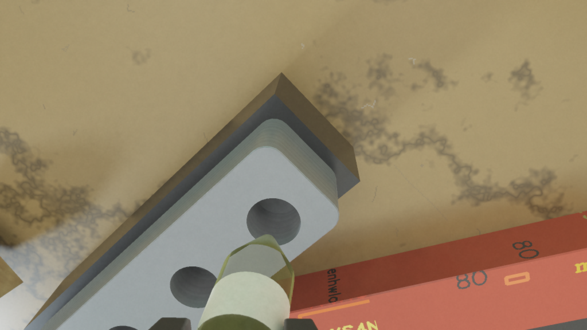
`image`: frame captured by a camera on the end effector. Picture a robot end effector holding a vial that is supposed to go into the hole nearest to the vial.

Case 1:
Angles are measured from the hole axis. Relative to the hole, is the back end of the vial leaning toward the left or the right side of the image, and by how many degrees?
Toward the left side, 3 degrees

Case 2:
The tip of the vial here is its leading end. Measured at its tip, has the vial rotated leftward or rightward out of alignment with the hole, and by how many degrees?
Rightward, 3°

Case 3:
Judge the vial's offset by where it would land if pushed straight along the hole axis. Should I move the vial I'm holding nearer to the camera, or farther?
I should move it farther.

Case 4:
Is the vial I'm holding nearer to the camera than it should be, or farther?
It's nearer than it should be.
